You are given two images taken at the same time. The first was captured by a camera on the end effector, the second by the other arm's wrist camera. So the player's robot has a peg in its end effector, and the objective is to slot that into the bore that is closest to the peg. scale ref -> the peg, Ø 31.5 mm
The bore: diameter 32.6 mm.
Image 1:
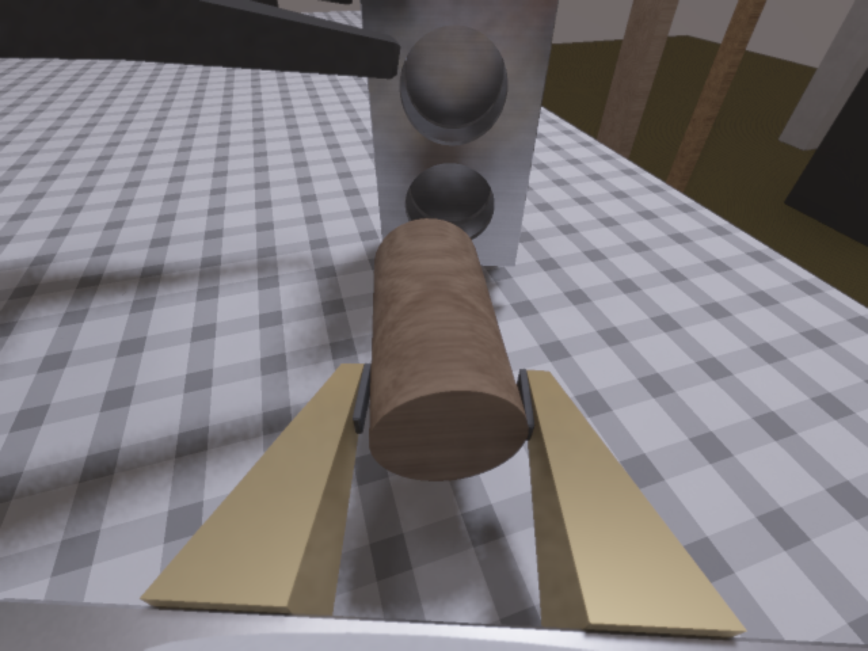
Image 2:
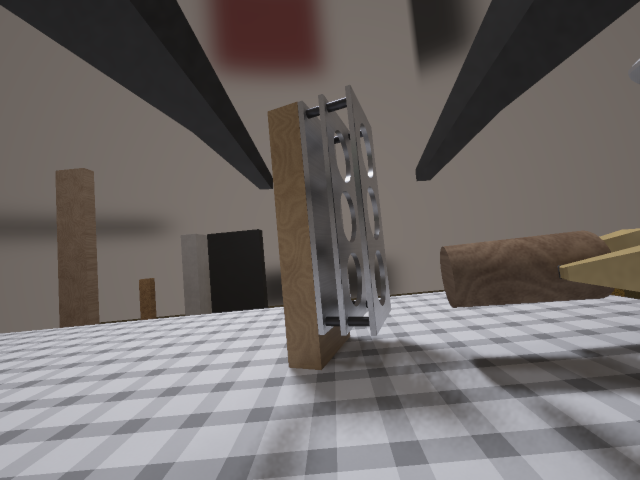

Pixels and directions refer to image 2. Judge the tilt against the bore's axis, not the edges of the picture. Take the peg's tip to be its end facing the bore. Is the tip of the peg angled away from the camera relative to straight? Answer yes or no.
no

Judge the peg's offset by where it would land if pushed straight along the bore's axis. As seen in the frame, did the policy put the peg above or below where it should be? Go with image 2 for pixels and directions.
Below

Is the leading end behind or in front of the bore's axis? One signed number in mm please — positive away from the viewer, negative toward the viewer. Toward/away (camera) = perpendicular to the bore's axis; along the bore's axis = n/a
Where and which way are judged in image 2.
-6.3

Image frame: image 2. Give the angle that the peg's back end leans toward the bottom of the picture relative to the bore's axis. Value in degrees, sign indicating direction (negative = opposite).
-2

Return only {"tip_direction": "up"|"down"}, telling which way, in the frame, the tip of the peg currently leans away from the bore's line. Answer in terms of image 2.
{"tip_direction": "down"}
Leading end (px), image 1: (426, 265)
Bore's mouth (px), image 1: (449, 207)
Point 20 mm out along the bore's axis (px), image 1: (448, 236)
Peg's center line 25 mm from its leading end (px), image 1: (433, 319)
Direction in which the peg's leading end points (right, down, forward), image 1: [-0.09, -0.67, 0.74]
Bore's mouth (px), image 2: (380, 277)
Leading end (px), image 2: (447, 276)
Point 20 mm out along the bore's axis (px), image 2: (416, 275)
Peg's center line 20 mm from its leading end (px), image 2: (489, 272)
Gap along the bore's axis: 35.6 mm
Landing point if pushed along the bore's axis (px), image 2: (378, 280)
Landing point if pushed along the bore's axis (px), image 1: (431, 208)
